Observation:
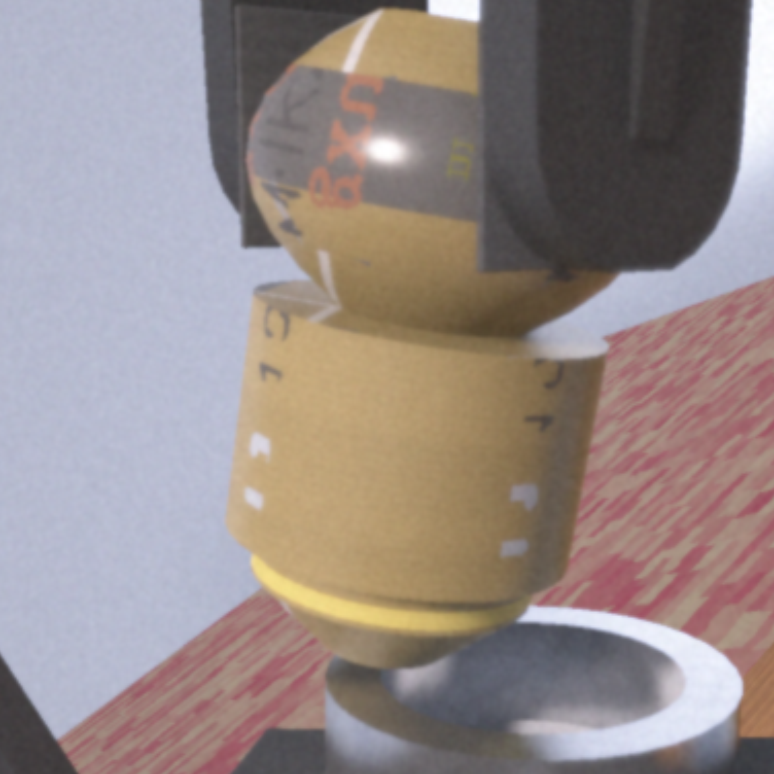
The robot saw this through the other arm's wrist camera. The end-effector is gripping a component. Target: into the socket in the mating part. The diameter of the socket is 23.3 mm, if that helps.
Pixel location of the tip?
x=382, y=642
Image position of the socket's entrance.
x=532, y=671
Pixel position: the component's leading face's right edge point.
x=443, y=651
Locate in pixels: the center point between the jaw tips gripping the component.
x=449, y=254
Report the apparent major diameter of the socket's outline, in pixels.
305 px
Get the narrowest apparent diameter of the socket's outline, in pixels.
111 px
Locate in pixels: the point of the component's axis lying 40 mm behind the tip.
x=461, y=128
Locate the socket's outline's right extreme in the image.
x=684, y=672
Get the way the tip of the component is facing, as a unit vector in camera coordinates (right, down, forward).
[-0.16, 0.96, 0.23]
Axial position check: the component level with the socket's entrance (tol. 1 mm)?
yes
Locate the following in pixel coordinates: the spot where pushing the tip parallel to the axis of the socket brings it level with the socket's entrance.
x=382, y=653
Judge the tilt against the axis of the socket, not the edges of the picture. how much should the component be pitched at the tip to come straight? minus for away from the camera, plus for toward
+2.7°
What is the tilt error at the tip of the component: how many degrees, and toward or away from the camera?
2.7° away from the camera
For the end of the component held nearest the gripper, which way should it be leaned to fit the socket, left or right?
left
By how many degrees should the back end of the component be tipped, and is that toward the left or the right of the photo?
8.5°, toward the left.
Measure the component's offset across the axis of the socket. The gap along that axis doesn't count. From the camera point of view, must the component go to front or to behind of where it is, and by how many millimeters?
To front, 3.8 mm
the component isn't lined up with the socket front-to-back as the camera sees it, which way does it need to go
forward, toward the camera
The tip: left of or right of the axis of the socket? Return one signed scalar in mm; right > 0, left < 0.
-11.7
